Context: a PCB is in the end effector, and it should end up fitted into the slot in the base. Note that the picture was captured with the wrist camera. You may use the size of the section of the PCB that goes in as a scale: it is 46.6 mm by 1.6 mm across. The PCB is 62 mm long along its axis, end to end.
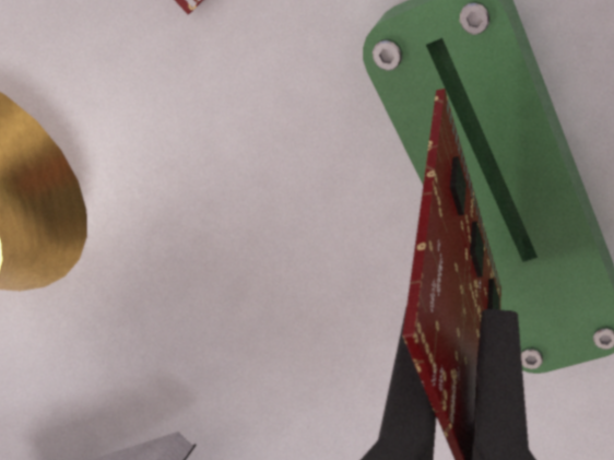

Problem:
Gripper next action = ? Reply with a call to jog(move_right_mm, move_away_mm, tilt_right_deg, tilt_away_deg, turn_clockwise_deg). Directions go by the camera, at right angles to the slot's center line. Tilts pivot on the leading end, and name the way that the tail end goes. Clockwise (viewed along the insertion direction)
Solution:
jog(0.3, -4.3, -8, -8, -11)

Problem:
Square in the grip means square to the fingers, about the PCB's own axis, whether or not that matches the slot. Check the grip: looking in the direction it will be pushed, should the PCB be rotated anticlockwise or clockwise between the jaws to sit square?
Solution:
It should be rotated clockwise between the jaws.
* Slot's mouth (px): (485, 158)
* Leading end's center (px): (472, 197)
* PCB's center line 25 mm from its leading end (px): (465, 282)
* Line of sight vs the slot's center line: 24.2°
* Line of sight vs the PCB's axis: 35.6°

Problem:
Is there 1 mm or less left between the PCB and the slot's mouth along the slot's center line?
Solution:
No
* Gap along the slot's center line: 9.4 mm
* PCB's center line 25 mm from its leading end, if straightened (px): (452, 261)
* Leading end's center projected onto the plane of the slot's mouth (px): (478, 177)
